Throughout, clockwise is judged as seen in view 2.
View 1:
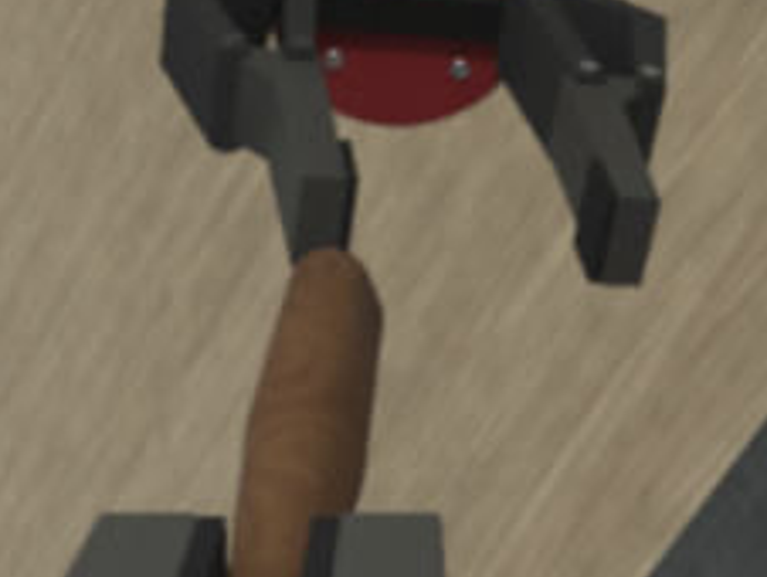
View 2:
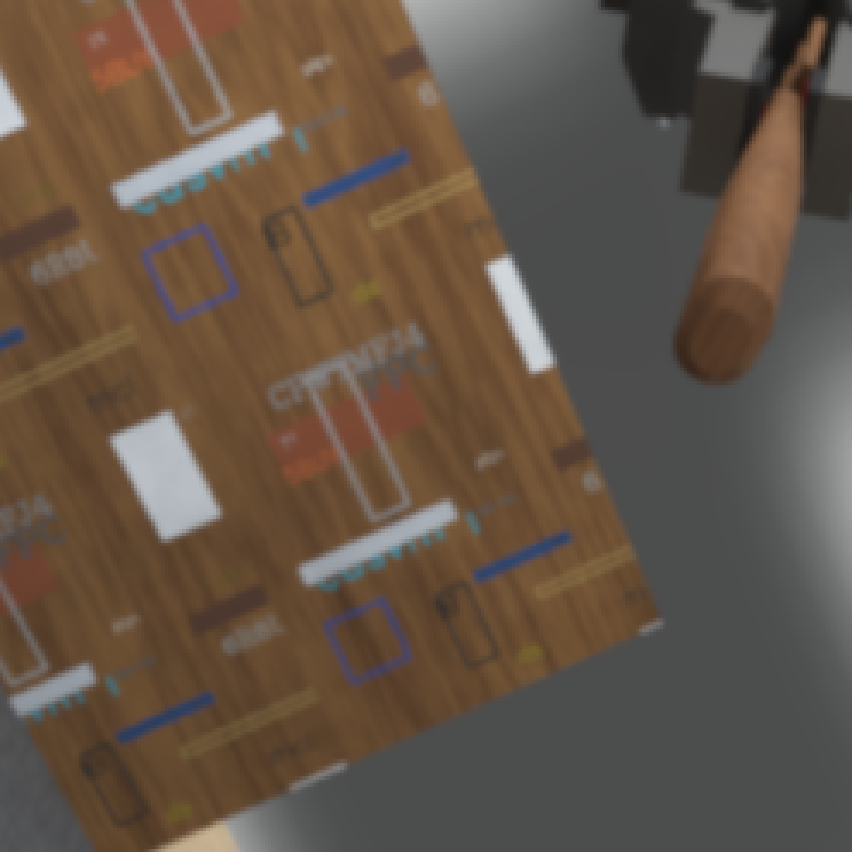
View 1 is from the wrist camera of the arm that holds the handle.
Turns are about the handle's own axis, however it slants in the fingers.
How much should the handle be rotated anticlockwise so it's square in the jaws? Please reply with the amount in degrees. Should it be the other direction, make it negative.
19.8

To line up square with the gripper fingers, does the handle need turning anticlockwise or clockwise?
Anticlockwise

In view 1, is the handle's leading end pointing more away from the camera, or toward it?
Away

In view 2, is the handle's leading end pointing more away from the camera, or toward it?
Toward
